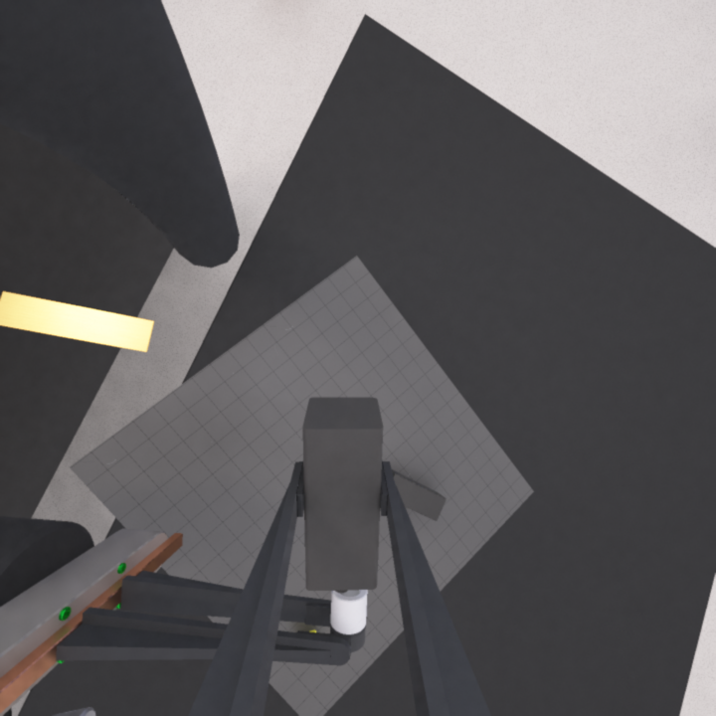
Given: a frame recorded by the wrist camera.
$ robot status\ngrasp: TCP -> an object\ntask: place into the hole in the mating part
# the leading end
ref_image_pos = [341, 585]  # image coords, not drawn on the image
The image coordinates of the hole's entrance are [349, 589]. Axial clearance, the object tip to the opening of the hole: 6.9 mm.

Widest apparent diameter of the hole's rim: 20 px
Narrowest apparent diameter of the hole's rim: 13 px
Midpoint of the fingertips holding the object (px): [342, 467]
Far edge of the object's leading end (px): [342, 577]
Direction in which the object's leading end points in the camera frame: [-0.02, 0.96, 0.28]
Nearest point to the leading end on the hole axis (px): [350, 574]
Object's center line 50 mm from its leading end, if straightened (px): [346, 469]
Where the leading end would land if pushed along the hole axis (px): [340, 601]

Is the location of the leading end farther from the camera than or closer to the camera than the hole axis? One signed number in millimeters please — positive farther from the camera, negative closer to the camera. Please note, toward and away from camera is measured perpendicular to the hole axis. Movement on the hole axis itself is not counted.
-8.5

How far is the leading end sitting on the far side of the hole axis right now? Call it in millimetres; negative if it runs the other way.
-8.5

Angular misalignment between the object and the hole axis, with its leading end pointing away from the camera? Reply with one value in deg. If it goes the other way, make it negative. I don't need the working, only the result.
16

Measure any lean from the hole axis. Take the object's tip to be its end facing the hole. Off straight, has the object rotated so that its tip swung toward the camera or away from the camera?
Away from the camera

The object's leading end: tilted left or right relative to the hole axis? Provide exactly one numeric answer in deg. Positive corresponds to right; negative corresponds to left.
1

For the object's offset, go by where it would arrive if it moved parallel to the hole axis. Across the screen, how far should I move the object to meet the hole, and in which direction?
3.6 mm to the right

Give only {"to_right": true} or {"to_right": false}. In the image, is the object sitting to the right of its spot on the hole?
{"to_right": false}
